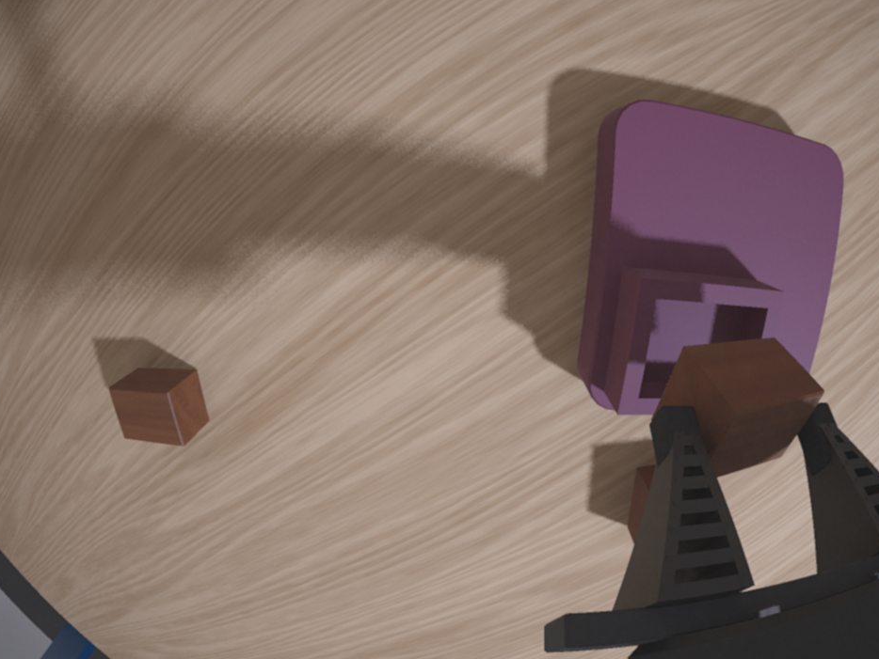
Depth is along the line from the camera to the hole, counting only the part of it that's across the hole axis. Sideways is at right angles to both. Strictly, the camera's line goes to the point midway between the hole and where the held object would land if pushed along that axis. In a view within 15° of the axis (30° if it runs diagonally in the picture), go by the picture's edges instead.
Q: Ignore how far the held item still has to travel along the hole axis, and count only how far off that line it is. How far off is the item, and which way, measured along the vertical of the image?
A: 3.7 mm toward the bottom
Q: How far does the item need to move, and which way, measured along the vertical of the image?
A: 3.7 mm toward the top
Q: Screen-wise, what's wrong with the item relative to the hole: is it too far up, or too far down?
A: It's too far down on the screen.
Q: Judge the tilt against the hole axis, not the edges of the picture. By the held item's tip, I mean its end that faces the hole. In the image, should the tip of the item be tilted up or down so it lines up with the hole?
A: down
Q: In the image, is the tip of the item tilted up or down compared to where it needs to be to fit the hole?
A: up
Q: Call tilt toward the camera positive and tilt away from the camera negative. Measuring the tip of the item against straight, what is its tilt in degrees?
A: +19°
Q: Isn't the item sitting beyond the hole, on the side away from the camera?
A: No
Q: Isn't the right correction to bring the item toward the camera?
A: No
